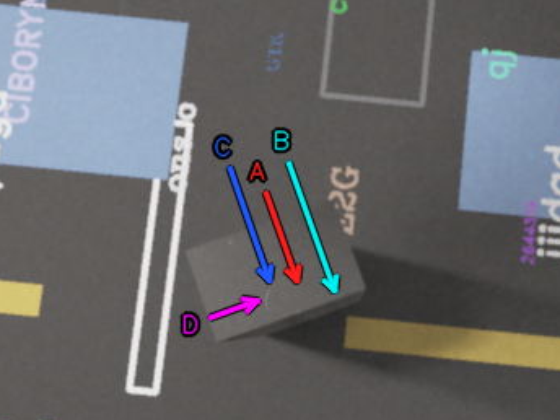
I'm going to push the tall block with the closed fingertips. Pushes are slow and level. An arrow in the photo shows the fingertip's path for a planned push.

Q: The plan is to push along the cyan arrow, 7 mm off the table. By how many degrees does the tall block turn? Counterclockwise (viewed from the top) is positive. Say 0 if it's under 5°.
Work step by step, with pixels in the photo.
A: The push goes from (288, 162) to (334, 290).
In the photo, it goes mostly down.
The center of mass is at (291, 281). Projected to the push's height, it's at (300, 288).
The push's line passes right of the center of mass.
Pushing down, right of the center of mass, turns it clockwise.
Answer: -35
